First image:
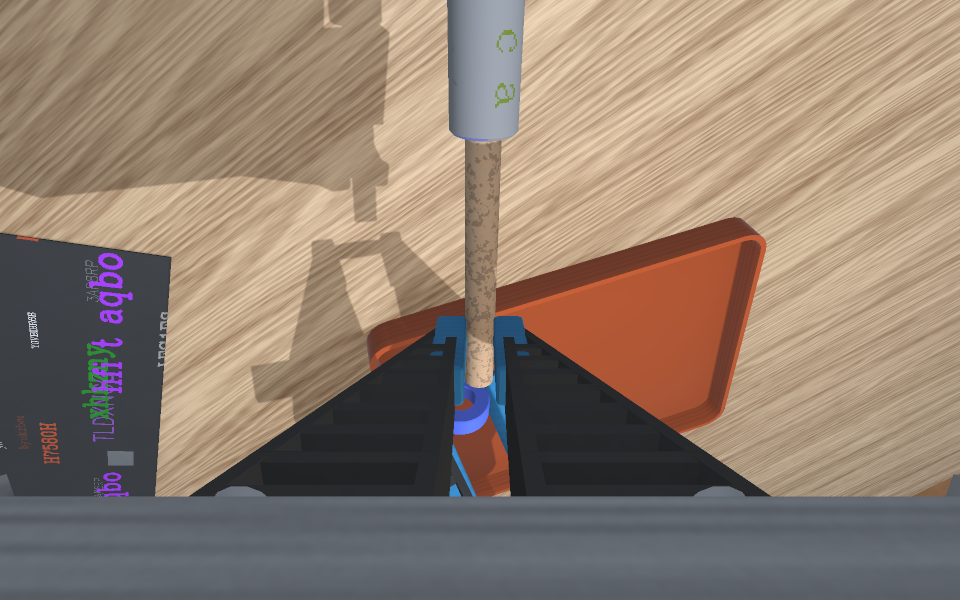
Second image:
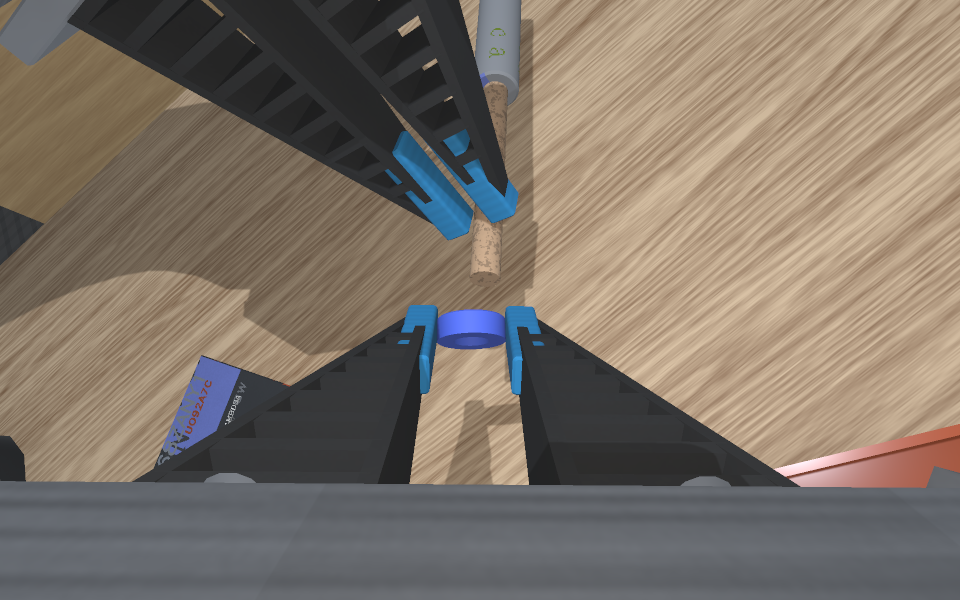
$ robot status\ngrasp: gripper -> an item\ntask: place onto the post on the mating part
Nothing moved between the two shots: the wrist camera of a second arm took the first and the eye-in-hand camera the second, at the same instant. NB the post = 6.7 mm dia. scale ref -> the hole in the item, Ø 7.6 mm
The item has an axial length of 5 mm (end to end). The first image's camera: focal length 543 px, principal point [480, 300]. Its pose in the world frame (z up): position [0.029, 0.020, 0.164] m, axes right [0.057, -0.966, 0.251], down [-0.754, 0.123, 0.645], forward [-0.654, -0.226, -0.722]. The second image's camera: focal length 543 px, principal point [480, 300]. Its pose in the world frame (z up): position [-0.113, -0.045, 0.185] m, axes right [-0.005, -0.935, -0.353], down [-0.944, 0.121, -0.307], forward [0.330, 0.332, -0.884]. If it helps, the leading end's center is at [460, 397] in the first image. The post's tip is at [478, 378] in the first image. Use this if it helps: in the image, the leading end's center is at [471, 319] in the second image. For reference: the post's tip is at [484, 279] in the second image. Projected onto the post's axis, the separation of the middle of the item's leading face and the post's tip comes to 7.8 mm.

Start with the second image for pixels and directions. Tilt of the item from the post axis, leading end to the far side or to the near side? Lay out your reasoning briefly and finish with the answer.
If it were straight, the item would be seen about 64° from end-on
It's seen about 74° from end-on
Its rear end leans 74 - 64 = 10° to the far side, so its leading end points to the near side
=> Near side
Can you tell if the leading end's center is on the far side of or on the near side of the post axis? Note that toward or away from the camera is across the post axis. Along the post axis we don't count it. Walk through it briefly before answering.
The second image: leading end at [471, 319], post at [484, 279]
The first image: leading end at [460, 397], post at [478, 378]
Let g be the gap along the axis, d the offset away from the second image's camera, and s the offset to the right in the second image
s ≈ -2.5 mm
In the second image it looks 8.8 mm out along the axis: 0.86 g + 0.5 d + 0.01 s = 8.8
In the first image it looks 4.8 mm out along the axis: 0.76 g - 0.51 d - 0.4 s = 4.8
Solving: g = 7.8 mm, d = 4.2 mm
=> Far side
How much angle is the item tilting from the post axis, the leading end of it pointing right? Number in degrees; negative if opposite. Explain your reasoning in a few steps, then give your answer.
Leading end at [471, 319]
10 mm back along its center line: [472, 364]
If it were straight, that would be at [468, 362]
The difference has a component of 4.0 px right
At about 4.77 px/mm, that's 4.0 / 4.77 = 0.8 mm
Its rear end leans asin(0.8 / 10) = 5° that way, so its leading end points left
=> -5
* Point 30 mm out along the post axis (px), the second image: [477, 415]
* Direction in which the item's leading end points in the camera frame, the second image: [-0.03, -0.95, 0.32]
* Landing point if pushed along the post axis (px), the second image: [473, 287]
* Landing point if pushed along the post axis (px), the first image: [460, 373]
